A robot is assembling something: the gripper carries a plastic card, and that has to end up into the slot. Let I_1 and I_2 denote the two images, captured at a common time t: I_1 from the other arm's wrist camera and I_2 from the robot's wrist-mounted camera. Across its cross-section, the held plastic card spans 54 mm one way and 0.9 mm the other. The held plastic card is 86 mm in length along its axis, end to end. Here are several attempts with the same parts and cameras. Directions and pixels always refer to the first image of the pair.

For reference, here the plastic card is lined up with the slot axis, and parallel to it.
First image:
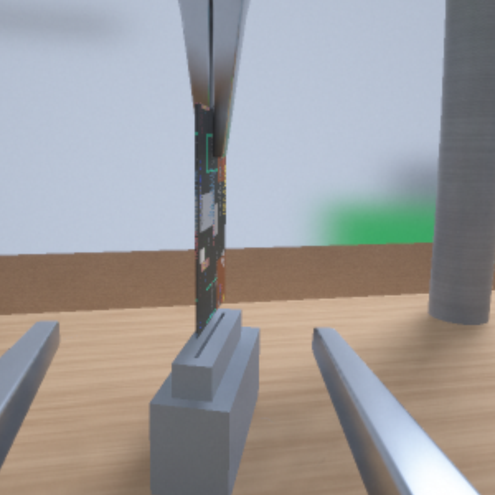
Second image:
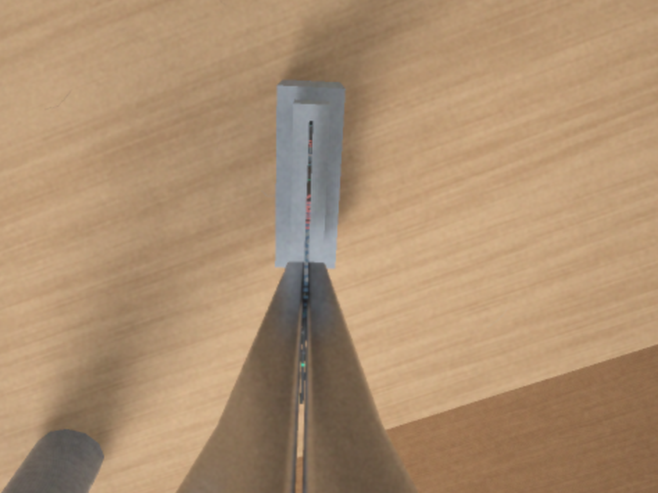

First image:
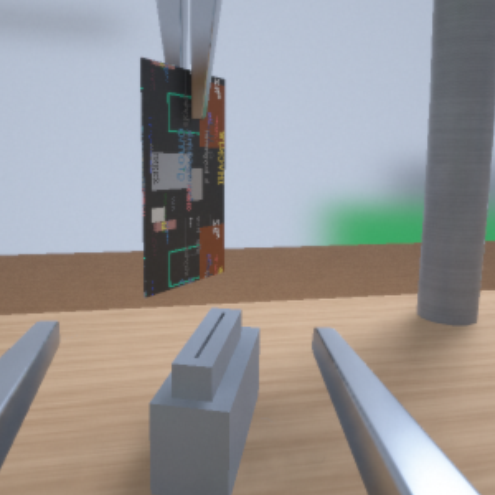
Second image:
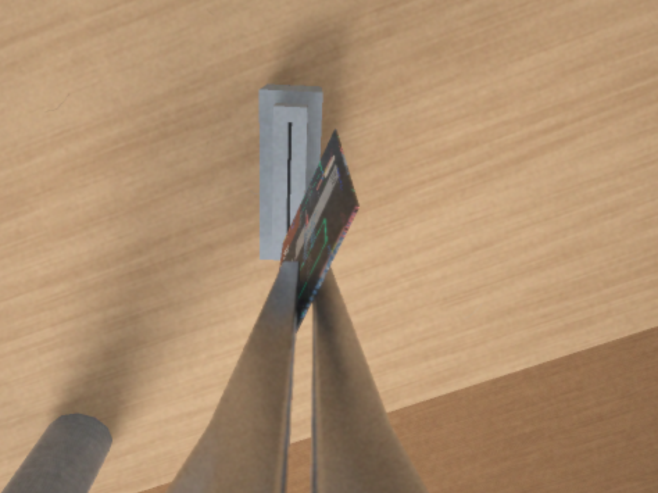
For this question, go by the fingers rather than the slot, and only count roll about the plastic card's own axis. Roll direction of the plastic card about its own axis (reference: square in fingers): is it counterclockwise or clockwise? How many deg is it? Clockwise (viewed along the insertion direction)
clockwise, 21°
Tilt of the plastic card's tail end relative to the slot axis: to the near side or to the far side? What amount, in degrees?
far side, 1°
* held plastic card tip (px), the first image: (188, 283)

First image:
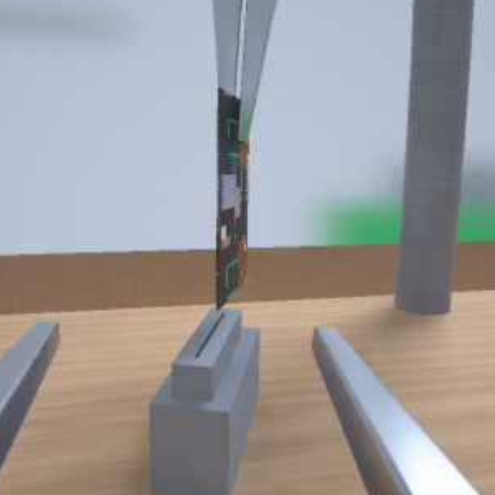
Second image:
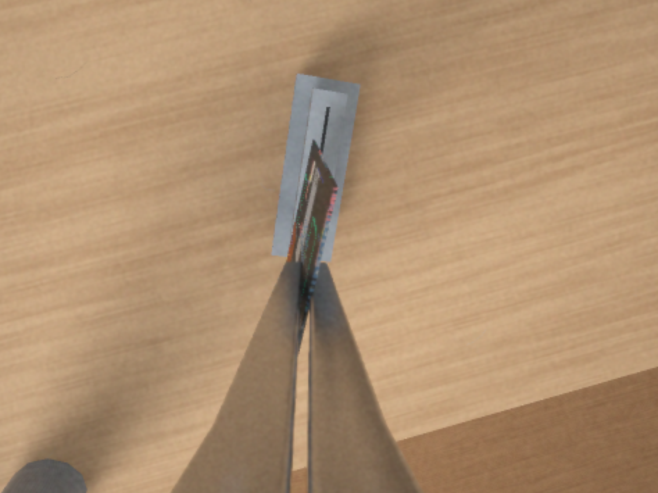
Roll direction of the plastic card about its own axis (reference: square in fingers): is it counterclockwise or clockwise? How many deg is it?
clockwise, 10°
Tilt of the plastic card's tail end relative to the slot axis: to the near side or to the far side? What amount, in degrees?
far side, 2°
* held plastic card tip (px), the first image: (233, 294)

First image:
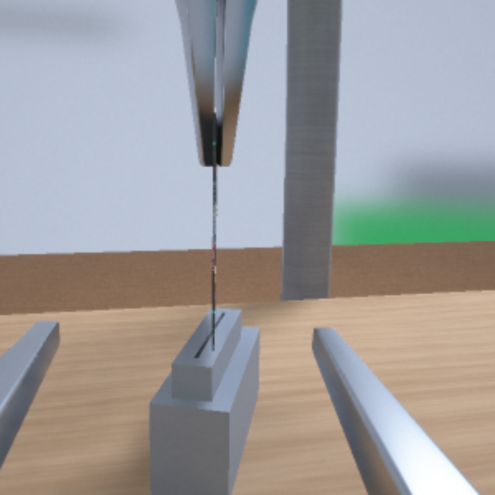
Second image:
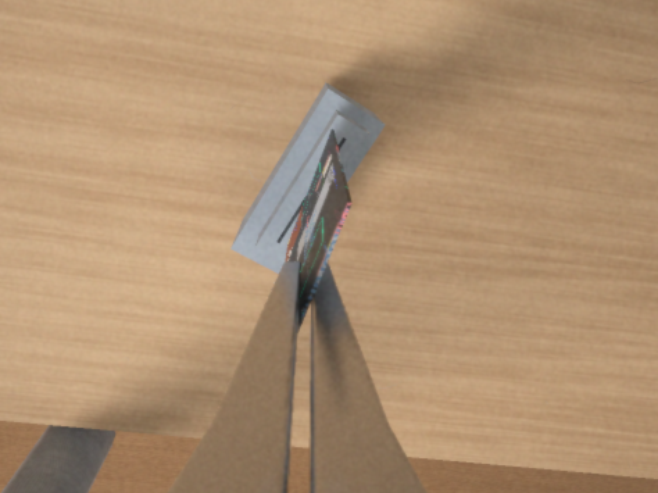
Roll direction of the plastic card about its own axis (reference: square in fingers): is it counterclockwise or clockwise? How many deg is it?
clockwise, 18°
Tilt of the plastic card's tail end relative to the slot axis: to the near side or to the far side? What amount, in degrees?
0°
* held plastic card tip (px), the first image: (214, 326)
